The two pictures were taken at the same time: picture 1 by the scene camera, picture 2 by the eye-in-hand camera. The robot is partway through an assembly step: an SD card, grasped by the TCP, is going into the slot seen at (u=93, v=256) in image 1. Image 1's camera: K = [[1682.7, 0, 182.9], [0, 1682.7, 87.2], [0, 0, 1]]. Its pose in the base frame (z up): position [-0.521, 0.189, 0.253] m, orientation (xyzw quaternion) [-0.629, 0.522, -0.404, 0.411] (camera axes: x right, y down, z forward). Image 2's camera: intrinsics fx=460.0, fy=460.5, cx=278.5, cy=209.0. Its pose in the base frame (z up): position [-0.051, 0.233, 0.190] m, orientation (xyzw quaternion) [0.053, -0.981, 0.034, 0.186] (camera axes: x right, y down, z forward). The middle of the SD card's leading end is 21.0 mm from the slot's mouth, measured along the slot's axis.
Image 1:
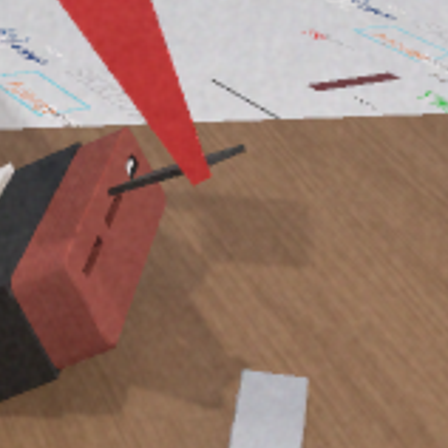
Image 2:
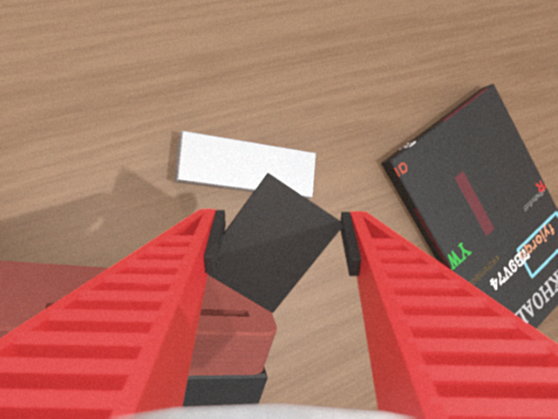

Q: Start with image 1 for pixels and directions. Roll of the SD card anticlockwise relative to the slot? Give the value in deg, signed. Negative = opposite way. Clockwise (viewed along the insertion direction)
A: -16
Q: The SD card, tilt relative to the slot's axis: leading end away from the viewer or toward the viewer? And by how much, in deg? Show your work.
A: If it were straight, the SD card would be seen about 72° from end-on
It's seen about 53° from end-on
Its tail end leans 72 - 53 = 19° toward the viewer, so its leading end points away from the viewer
Final answer: 19° away
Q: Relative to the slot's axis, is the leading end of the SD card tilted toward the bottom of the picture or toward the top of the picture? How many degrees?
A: 6° up
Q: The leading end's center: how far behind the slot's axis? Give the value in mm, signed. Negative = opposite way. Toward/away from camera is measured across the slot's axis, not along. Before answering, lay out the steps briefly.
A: Image 1: leading end at (132, 183), slot at (93, 256)
Image 2: leading end at (236, 290), slot at (211, 312)
Let g be the gap along the axis, d the offset away from image 1's camera, and s the offset downward in image 1
s ≈ -14.9 mm
In image 1 it looks 18.1 mm out along the axis: 0.94 g + 0.34 d + 0.01 s = 18.1
In image 2 it looks 5.0 mm across the axis (right is positive): -1.0 d - 0.01 s = 5.0
Solving: g = 21.2 mm, d = -4.9 mm
Final answer: -4.9
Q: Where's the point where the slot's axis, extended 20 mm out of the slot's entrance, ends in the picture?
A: (154, 231)
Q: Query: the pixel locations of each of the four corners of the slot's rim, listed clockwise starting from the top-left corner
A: (98, 234), (103, 243), (87, 280), (82, 270)
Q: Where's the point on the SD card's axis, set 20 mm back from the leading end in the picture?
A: (188, 166)
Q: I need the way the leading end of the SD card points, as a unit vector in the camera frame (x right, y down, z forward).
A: [-0.78, 0.26, 0.57]
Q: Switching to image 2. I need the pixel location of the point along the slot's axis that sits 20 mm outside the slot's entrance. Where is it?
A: (225, 260)
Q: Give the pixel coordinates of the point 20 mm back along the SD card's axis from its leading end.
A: (279, 234)
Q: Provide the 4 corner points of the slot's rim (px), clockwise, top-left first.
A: (171, 307), (247, 310), (250, 317), (172, 314)
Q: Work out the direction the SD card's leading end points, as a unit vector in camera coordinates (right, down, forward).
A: [-0.58, 0.77, 0.26]
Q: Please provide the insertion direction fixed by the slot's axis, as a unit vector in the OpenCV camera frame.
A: [-0.27, 0.87, 0.41]
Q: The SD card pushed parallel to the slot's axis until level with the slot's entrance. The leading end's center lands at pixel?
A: (219, 348)
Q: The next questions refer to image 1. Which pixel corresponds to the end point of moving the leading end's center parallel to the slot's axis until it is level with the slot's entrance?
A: (67, 210)
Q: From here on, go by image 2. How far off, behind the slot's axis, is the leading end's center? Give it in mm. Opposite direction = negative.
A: -14.7
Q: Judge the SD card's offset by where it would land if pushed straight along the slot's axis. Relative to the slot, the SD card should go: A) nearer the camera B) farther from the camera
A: B
